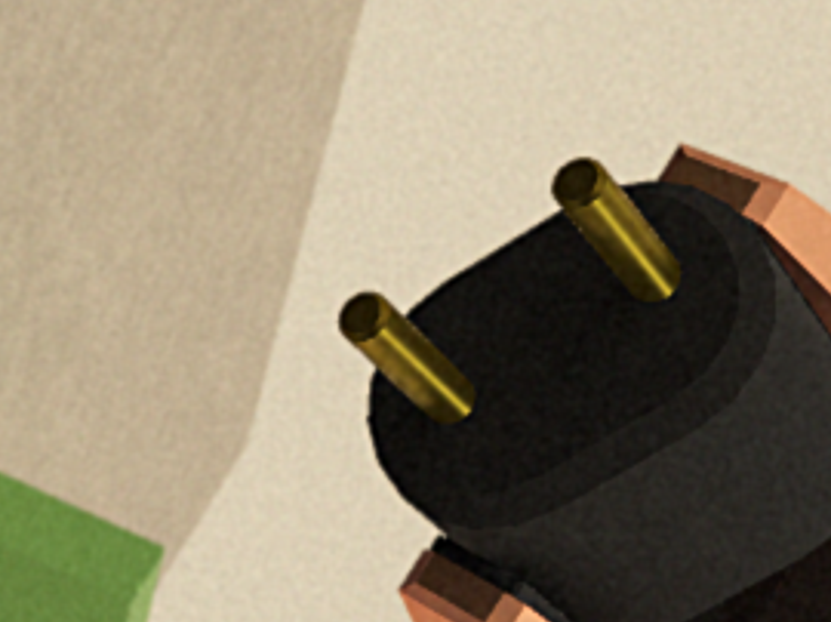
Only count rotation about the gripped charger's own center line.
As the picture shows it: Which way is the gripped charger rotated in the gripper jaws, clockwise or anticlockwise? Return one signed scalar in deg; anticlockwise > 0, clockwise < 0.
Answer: -31

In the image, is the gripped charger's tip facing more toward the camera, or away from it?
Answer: toward
